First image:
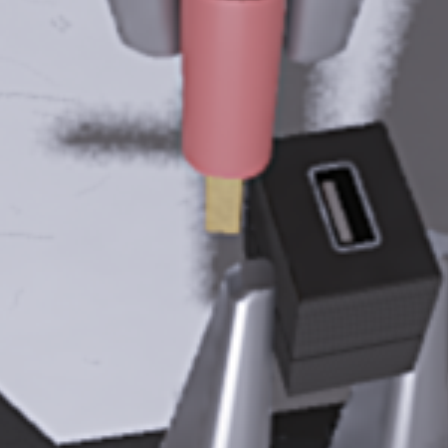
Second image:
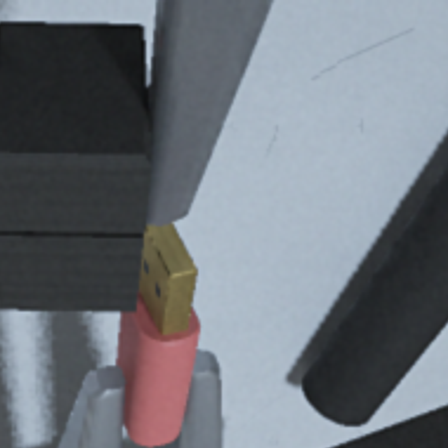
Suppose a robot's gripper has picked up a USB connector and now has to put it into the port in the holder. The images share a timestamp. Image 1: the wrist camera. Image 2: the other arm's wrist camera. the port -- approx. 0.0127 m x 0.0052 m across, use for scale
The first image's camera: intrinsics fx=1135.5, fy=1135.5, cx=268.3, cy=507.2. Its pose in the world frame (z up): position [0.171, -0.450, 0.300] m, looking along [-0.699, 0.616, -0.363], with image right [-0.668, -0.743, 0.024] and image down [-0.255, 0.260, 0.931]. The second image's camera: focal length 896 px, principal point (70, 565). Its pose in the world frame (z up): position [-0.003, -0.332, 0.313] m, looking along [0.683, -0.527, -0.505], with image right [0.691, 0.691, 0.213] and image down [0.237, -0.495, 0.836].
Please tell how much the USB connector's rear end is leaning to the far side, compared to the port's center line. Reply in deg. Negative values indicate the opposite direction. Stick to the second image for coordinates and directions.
-2

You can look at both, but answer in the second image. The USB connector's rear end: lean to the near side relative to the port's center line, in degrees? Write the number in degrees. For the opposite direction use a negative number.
2
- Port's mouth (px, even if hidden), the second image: (67, 244)
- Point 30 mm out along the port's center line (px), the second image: (65, 381)
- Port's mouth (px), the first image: (344, 205)
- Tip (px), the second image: (170, 245)
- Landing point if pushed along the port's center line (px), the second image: (172, 231)
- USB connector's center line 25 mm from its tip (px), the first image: (232, 40)
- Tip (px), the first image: (225, 193)

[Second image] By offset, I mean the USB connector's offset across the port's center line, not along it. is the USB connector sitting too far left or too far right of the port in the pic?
too far right

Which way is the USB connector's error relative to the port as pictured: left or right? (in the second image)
Right
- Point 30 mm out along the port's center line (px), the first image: (376, 16)

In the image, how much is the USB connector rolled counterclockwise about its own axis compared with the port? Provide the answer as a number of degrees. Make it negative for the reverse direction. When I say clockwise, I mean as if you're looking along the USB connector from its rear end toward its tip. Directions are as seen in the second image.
-18
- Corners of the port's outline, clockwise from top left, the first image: (311, 170), (350, 164), (377, 241), (338, 249)

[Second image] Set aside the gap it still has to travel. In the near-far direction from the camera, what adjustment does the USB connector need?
Move it nearer the camera.

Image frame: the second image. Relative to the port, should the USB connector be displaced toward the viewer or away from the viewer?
Toward the viewer
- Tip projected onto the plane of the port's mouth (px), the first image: (225, 207)

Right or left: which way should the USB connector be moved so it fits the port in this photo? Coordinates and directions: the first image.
right
